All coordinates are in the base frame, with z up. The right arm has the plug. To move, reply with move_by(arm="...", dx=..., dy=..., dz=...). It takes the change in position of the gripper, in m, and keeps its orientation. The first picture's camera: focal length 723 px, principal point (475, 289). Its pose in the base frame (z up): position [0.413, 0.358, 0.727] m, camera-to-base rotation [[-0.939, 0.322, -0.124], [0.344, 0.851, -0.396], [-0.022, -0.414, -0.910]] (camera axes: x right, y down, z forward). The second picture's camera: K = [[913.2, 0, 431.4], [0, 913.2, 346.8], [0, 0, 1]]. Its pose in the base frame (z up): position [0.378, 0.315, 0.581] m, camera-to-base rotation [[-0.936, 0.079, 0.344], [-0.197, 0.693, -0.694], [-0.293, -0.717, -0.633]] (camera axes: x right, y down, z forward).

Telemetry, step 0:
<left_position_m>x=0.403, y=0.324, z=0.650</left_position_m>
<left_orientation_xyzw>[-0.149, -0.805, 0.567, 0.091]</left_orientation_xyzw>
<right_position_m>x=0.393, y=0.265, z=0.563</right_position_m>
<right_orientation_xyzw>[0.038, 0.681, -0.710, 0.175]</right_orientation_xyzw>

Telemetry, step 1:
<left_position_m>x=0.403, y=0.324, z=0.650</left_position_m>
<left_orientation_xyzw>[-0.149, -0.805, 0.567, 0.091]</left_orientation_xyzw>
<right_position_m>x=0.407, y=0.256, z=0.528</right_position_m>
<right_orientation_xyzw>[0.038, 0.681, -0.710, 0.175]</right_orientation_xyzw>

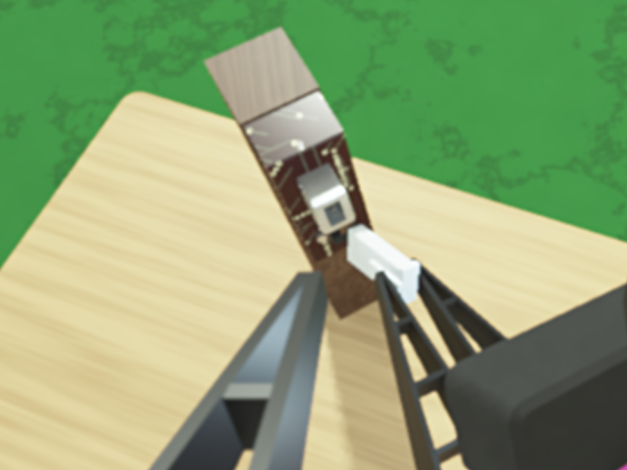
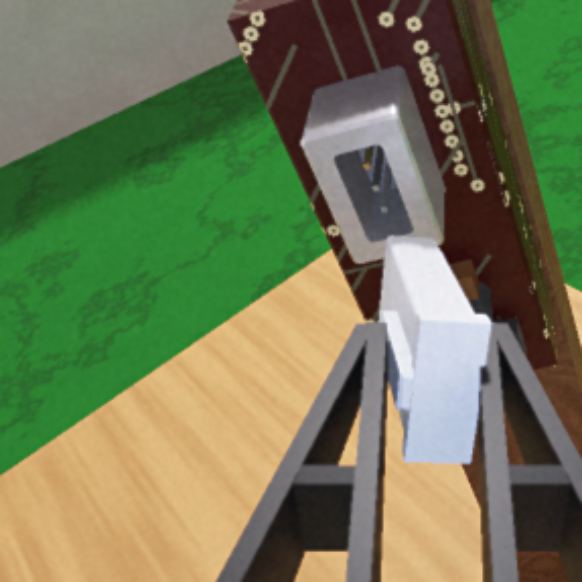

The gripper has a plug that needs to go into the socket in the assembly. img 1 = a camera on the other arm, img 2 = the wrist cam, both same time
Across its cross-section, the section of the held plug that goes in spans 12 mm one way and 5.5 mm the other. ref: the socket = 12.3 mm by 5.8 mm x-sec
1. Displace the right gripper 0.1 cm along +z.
move_by(arm="right", dx=0.000, dy=0.000, dz=0.001)
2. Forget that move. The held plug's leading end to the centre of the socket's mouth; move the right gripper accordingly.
move_by(arm="right", dx=0.003, dy=-0.007, dz=0.008)
